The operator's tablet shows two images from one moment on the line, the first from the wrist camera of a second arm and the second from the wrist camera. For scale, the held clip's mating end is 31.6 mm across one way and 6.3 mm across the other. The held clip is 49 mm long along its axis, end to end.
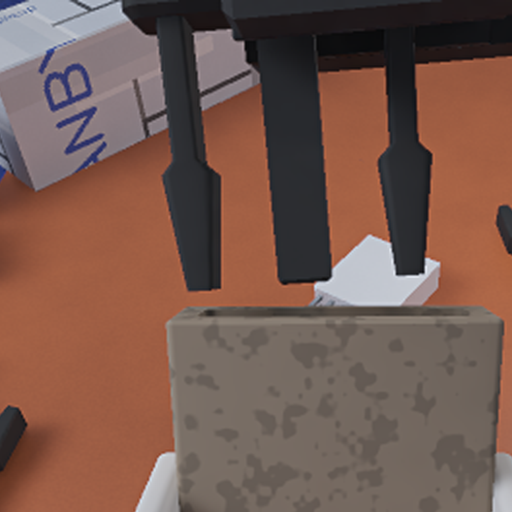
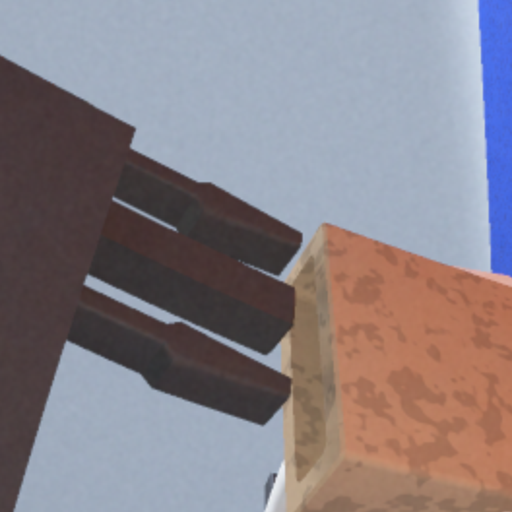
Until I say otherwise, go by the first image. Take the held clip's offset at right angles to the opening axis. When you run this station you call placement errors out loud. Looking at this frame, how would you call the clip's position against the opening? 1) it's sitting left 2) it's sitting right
1

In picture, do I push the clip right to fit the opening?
Yes

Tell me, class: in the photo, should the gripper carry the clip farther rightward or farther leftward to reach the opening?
It should carry it farther rightward.

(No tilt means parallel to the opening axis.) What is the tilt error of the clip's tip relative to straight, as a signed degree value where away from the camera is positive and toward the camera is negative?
-4°

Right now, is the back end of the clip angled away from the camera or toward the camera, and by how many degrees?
Away from the camera, 4 degrees

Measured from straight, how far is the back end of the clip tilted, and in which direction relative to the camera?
4°, away from the camera

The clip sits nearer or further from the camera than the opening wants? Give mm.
Further, 1.6 mm.

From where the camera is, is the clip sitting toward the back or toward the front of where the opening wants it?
back

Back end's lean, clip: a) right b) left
b
